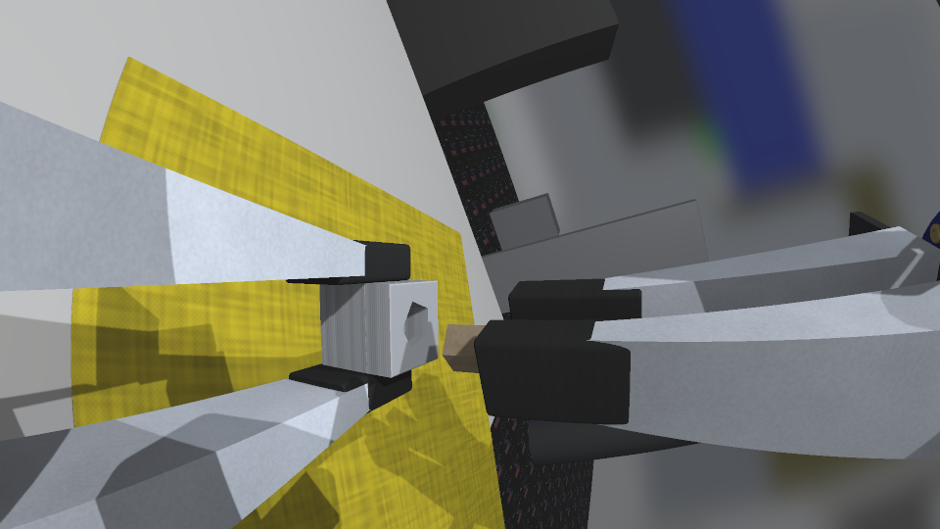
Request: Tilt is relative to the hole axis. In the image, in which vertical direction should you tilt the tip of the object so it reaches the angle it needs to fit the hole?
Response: Up
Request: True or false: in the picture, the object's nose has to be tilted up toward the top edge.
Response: True
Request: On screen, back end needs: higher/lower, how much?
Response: Lower, 2°
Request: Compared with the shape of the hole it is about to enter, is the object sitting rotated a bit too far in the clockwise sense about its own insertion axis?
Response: No
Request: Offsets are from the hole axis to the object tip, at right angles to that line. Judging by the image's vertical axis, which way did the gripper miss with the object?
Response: Down
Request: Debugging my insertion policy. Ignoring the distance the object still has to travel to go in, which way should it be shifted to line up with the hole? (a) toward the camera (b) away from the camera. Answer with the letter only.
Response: a
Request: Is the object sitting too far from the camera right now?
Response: Yes
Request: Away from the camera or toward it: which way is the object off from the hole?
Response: away
